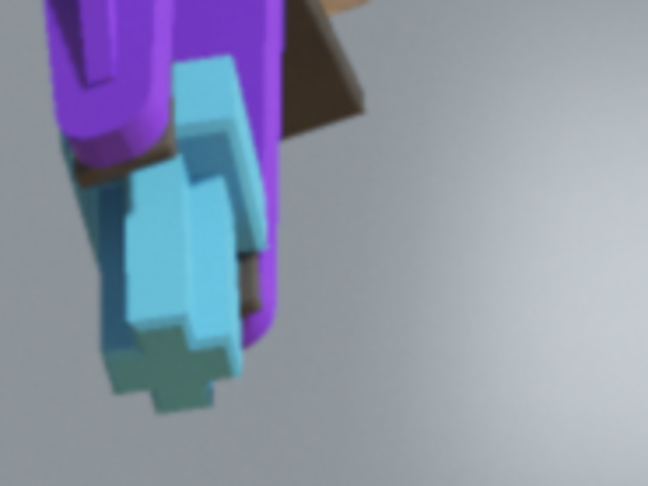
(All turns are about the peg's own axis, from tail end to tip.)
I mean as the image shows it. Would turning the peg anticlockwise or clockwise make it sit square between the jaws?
anticlockwise

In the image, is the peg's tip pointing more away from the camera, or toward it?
toward

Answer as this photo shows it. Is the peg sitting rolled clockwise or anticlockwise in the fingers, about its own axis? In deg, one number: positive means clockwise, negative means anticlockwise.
12

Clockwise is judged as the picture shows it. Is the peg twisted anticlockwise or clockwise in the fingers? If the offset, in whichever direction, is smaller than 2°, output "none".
clockwise

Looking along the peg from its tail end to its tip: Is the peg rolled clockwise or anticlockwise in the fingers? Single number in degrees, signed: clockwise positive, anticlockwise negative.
-12
